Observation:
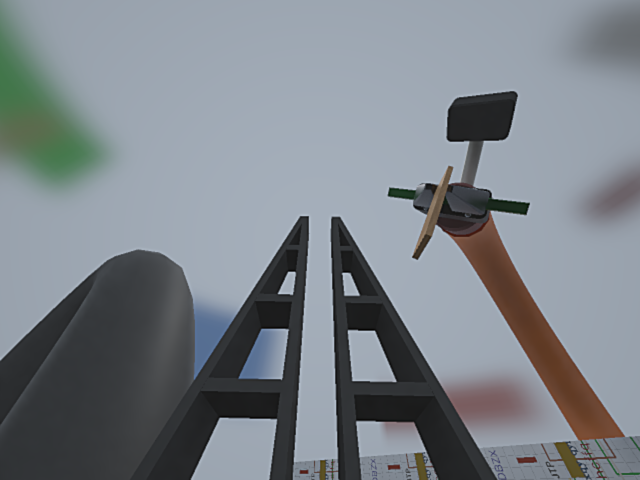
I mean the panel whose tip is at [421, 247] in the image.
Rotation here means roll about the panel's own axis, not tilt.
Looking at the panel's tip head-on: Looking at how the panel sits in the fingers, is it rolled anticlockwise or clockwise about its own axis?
clockwise
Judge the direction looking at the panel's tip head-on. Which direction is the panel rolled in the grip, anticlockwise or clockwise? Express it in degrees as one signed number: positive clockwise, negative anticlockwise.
+19
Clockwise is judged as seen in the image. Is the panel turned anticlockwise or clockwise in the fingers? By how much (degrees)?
19° clockwise
